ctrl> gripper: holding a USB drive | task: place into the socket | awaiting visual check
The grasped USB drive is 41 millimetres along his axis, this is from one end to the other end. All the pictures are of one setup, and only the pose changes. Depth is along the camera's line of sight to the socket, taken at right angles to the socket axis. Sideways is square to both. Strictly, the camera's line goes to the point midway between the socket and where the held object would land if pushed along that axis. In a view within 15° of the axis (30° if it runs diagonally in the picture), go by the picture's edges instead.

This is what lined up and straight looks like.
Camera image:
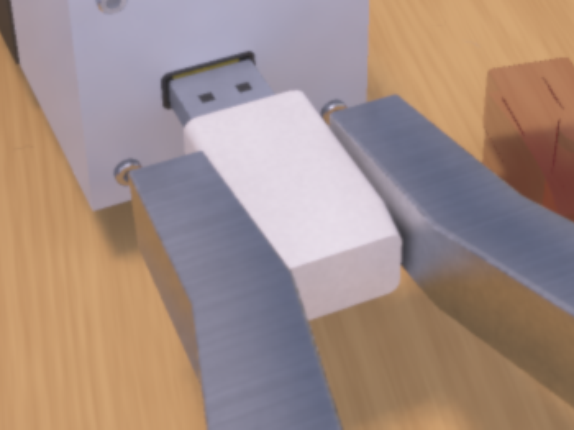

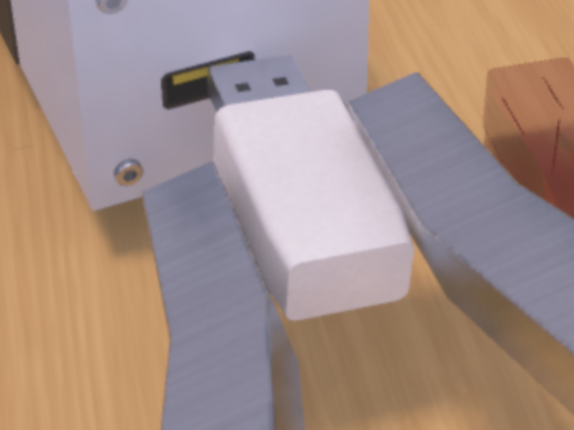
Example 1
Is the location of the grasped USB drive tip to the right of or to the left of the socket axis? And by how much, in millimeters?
right, 5.1 mm
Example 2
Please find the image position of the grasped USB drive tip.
[249, 73]
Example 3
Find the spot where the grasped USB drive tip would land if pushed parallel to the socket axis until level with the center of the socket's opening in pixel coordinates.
[246, 69]
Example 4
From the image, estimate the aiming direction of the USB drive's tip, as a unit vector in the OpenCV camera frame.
[-0.30, -0.56, 0.77]
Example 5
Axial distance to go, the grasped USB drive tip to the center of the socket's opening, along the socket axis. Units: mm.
0.8 mm

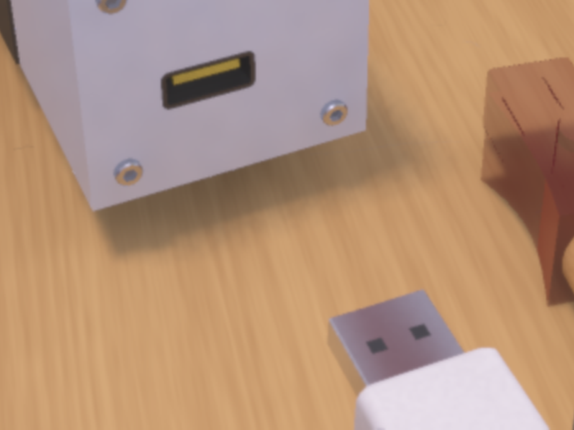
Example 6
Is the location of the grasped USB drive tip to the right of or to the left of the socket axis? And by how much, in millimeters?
right, 1.0 mm
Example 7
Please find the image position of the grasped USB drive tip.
[375, 315]
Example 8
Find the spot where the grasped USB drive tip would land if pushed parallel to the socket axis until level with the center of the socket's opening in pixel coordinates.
[221, 85]
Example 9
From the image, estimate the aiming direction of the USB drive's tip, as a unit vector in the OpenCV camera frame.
[-0.39, -0.58, 0.72]
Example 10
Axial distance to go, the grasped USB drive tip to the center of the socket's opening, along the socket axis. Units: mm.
47.0 mm
